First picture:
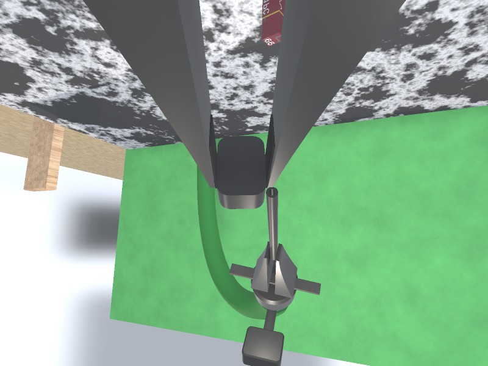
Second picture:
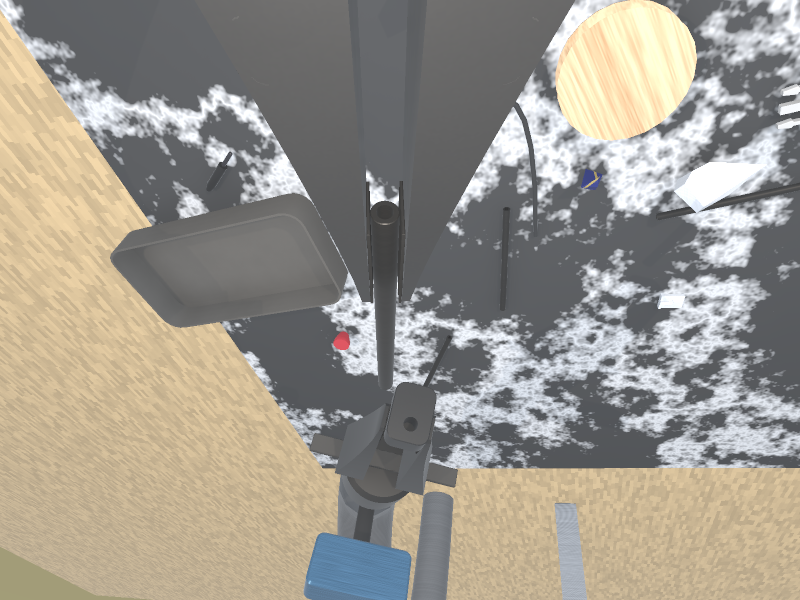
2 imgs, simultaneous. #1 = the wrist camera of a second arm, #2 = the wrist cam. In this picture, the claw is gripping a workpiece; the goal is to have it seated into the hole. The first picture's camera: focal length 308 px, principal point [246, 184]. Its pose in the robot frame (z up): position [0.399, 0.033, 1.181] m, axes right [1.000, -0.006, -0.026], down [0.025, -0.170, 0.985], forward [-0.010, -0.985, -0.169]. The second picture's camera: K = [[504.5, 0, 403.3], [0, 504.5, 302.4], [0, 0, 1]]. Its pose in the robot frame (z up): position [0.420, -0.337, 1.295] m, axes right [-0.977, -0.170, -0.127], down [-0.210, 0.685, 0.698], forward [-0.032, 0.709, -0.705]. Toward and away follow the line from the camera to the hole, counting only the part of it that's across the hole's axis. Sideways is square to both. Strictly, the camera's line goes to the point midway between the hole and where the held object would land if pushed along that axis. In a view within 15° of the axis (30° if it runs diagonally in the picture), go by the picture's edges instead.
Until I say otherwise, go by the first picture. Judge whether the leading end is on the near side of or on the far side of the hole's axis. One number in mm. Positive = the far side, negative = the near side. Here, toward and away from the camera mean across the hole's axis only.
11.9
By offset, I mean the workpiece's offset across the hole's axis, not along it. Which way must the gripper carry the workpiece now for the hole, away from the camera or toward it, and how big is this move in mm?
Toward the camera, 11.9 mm.
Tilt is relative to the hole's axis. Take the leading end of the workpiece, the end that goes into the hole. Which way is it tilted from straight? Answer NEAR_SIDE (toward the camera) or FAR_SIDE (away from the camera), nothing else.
FAR_SIDE
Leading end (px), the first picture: [272, 192]
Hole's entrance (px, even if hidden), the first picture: [240, 191]
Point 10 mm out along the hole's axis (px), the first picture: [241, 199]
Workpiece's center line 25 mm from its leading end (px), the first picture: [272, 210]
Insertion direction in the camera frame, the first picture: [0.00, -0.45, -0.89]
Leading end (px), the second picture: [385, 382]
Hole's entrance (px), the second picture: [410, 424]
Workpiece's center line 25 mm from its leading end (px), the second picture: [385, 365]
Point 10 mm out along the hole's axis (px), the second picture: [413, 419]
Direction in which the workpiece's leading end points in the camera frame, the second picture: [-0.03, 0.44, 0.90]
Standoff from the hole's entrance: 22.7 mm
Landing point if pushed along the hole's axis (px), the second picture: [381, 396]
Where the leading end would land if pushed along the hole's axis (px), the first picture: [275, 172]
